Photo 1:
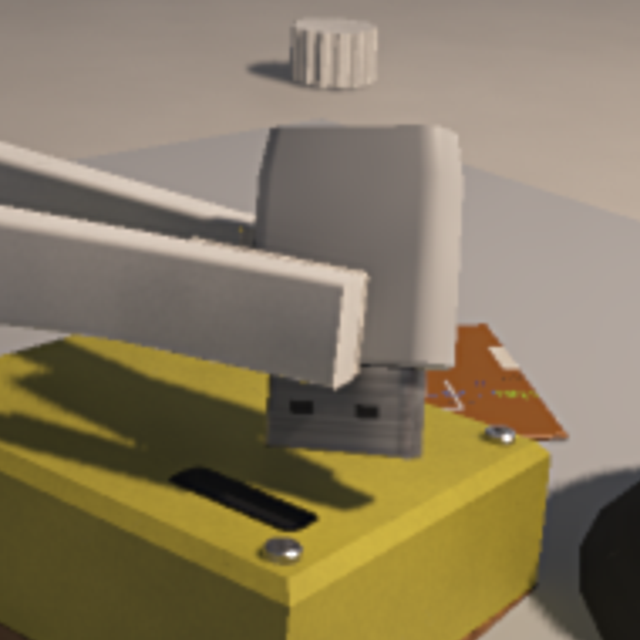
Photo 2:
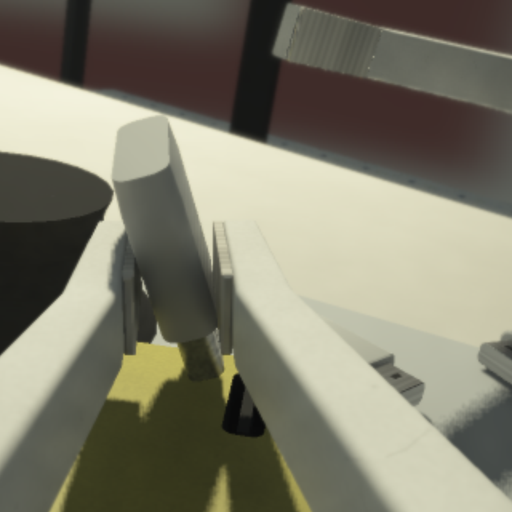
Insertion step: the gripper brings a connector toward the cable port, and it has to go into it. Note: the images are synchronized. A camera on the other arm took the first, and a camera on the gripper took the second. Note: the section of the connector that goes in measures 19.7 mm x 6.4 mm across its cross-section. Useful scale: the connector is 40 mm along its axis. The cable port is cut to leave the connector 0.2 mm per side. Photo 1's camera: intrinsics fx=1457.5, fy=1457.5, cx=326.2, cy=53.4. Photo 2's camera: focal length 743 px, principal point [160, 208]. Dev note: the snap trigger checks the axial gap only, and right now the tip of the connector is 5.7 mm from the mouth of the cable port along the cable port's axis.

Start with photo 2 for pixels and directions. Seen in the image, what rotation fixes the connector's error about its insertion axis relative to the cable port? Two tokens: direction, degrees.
clockwise 11
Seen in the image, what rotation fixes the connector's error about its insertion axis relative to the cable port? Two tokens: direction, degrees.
clockwise 11
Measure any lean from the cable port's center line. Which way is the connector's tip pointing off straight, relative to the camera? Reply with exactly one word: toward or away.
away
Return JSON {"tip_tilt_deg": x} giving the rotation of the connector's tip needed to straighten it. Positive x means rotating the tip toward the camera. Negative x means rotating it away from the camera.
{"tip_tilt_deg": 12}
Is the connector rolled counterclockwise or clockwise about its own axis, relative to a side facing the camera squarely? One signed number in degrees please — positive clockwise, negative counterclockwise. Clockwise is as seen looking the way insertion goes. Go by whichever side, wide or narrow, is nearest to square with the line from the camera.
7
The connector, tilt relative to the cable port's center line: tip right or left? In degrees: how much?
17 deg right
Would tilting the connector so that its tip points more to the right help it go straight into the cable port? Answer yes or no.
no
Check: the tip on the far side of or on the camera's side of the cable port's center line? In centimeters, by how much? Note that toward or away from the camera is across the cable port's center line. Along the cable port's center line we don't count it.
0.84 cm to the far side
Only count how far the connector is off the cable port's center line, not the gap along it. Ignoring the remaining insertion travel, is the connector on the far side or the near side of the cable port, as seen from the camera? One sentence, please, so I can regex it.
It is on the far side.
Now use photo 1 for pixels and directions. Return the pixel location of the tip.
[341, 452]
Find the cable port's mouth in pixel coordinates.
[242, 498]
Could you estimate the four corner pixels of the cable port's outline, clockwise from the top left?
[161, 479], [198, 464], [326, 517], [290, 535]
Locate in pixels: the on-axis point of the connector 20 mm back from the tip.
[352, 288]
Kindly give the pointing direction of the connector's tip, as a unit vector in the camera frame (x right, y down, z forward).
[-0.07, 0.97, -0.23]
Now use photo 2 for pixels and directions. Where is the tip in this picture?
[203, 344]
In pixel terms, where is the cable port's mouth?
[247, 402]
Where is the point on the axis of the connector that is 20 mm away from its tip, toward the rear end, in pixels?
[174, 251]
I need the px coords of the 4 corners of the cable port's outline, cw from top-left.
[234, 371], [271, 376], [263, 439], [220, 432]
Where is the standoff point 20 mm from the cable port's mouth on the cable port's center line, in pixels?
[257, 293]
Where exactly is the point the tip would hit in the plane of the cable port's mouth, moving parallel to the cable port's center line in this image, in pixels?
[201, 373]
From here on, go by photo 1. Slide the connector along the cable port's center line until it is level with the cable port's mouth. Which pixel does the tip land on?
[337, 496]
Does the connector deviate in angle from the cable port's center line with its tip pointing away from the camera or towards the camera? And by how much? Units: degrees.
21 deg towards
